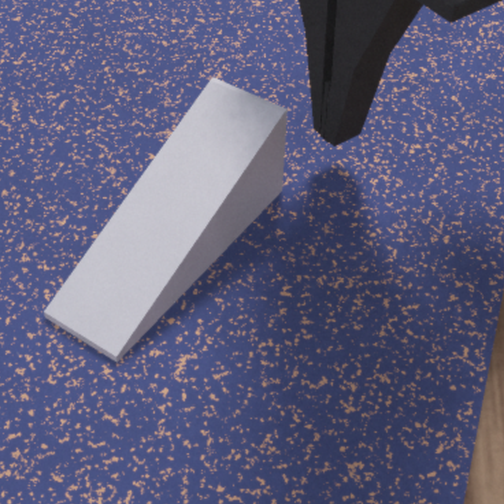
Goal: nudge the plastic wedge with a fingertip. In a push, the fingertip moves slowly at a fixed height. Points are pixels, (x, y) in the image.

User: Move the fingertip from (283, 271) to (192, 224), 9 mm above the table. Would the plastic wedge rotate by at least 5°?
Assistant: Yes
